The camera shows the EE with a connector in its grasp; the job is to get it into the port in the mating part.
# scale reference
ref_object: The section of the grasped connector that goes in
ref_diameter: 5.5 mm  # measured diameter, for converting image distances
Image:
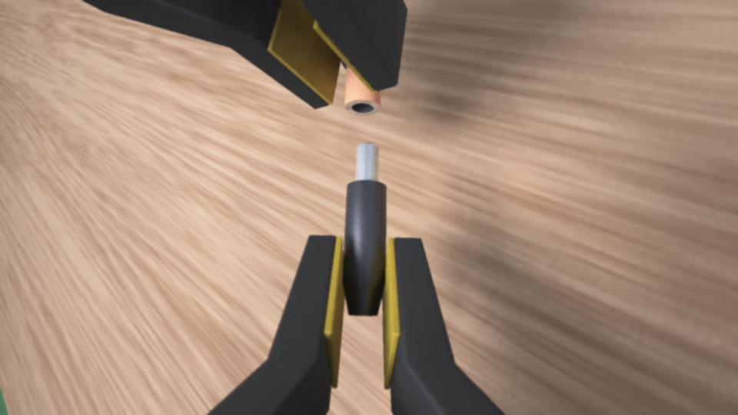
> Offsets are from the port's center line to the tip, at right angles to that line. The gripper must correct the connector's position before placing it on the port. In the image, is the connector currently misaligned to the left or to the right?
To the right
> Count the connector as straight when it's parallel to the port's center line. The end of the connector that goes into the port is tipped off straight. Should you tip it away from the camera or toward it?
toward
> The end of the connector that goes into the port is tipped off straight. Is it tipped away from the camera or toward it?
away
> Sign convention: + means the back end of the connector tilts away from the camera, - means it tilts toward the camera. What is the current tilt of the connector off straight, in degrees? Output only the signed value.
-10
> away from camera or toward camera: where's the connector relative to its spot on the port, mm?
toward camera, 4.1 mm
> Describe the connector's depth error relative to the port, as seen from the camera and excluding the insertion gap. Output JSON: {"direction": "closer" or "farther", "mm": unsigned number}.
{"direction": "closer", "mm": 4.1}
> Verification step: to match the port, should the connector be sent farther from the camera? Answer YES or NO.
YES
